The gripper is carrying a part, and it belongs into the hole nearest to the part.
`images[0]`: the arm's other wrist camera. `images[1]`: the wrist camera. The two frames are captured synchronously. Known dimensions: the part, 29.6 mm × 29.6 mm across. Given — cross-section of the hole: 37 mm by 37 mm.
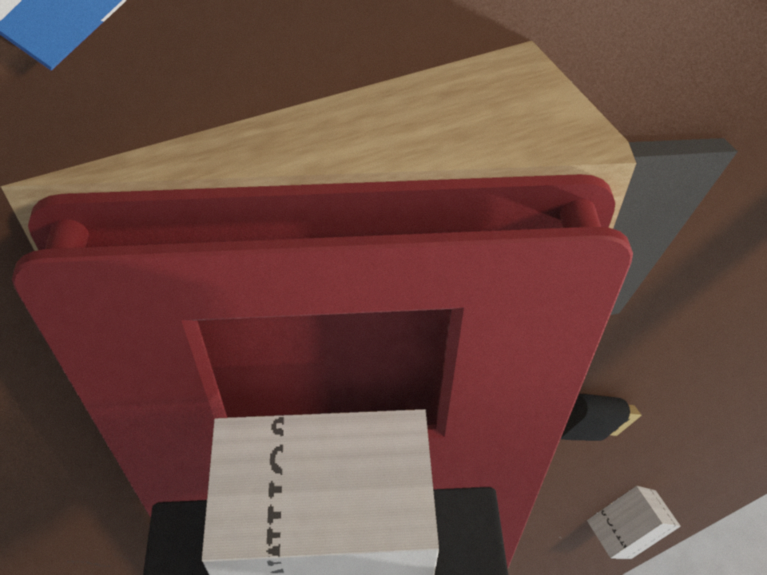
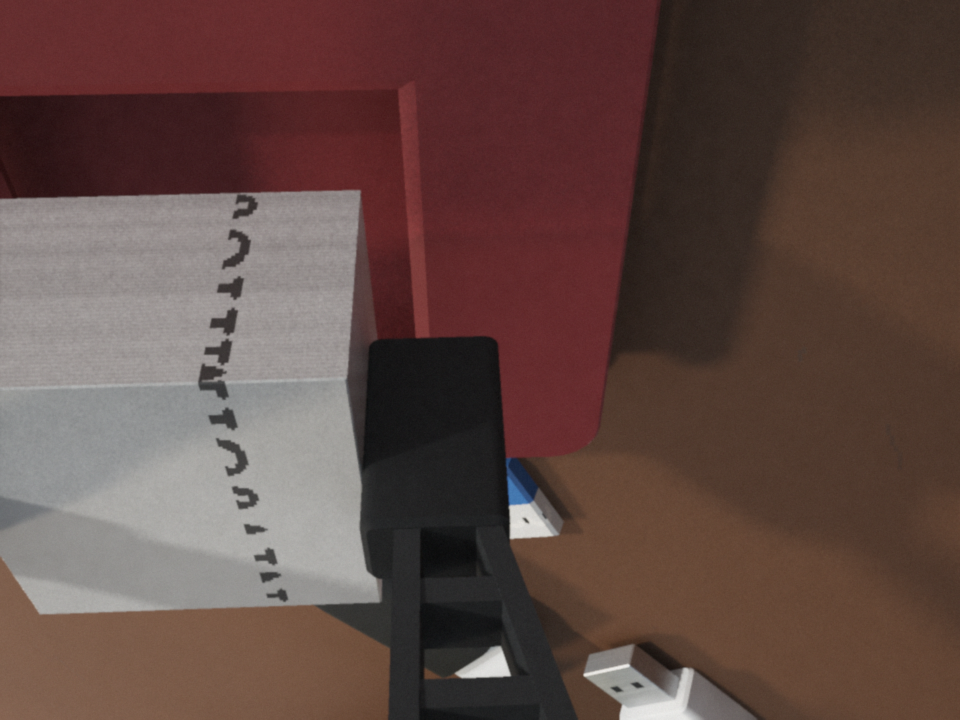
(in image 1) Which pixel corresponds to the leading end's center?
(325, 459)
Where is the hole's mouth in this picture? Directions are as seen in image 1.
(330, 386)
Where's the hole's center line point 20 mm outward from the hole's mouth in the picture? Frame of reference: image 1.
(333, 504)
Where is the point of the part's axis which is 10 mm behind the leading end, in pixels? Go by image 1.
(326, 522)
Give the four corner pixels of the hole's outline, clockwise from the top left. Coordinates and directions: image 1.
(194, 326), (452, 314), (436, 434), (231, 444)
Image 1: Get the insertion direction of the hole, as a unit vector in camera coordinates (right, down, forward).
[-0.06, -0.79, 0.61]
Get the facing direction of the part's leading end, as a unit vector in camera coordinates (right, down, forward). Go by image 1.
[-0.05, -0.79, 0.62]
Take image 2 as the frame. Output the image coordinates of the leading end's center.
(210, 325)
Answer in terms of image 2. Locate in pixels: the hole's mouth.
(223, 261)
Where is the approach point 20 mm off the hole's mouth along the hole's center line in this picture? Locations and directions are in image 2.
(189, 416)
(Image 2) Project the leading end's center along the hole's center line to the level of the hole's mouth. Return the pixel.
(229, 241)
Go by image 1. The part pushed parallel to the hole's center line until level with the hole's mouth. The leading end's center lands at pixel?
(324, 394)
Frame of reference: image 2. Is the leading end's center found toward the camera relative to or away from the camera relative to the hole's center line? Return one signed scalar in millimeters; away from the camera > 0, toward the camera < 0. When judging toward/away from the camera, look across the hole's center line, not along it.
-3
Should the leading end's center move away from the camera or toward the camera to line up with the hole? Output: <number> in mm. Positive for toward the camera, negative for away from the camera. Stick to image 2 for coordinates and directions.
-3
